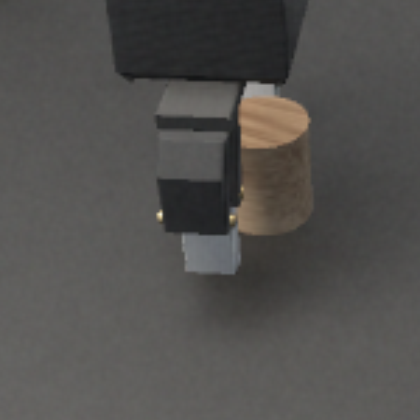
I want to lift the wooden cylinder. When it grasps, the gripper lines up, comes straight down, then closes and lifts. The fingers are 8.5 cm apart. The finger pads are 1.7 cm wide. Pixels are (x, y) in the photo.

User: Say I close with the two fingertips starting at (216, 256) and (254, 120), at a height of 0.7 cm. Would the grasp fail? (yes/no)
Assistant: no
